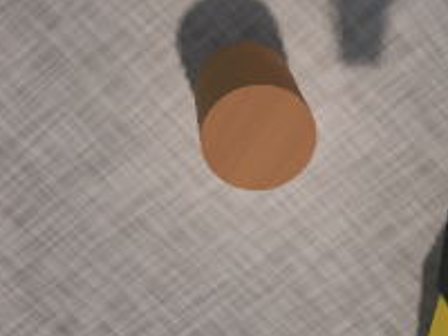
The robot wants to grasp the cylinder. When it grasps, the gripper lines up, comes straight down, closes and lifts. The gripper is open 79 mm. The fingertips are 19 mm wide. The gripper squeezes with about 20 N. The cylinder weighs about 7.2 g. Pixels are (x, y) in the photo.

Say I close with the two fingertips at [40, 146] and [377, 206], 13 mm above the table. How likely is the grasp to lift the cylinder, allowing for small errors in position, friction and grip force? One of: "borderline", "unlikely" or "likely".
unlikely
